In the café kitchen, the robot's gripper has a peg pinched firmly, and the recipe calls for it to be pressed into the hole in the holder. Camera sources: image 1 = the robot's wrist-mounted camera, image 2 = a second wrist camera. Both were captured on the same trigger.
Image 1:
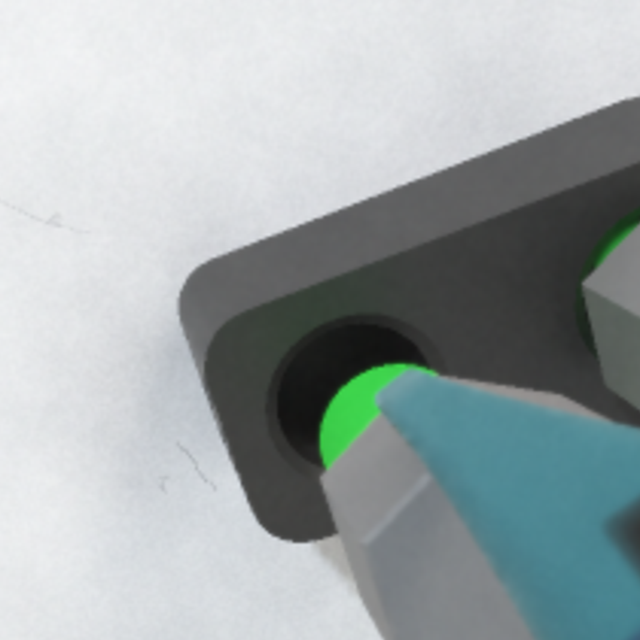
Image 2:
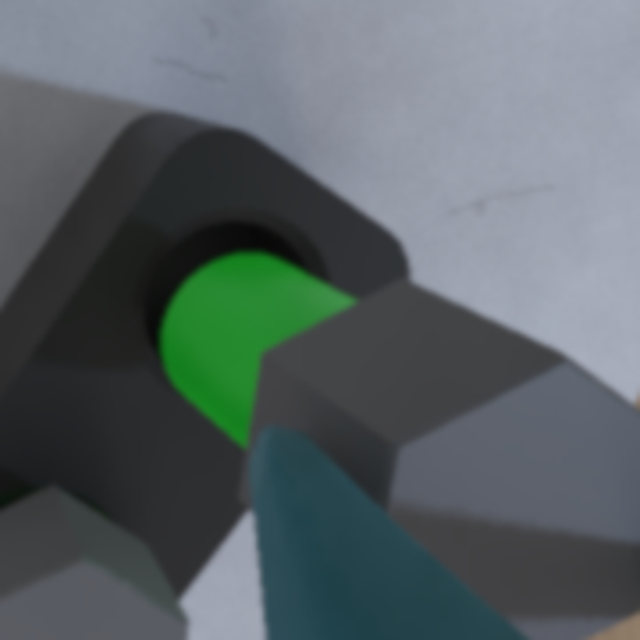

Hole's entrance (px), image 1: [357, 403]
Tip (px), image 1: [394, 437]
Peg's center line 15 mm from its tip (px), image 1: [419, 462]
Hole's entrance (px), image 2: [231, 309]
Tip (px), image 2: [239, 333]
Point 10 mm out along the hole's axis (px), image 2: [253, 325]
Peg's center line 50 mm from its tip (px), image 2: [465, 490]
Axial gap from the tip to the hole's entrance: 12.1 mm
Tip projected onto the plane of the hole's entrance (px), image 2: [214, 314]
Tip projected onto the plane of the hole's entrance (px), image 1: [372, 408]
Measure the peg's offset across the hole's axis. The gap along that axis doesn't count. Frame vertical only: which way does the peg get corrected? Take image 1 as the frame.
Toward the top
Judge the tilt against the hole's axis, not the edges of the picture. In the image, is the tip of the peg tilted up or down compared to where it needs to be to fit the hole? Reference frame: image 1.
down
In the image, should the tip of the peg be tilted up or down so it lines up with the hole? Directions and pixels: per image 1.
up
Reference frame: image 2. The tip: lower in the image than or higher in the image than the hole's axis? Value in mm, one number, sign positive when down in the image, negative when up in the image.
0.6
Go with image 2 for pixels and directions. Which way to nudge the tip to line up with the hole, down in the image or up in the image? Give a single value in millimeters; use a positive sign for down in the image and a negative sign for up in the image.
-0.6
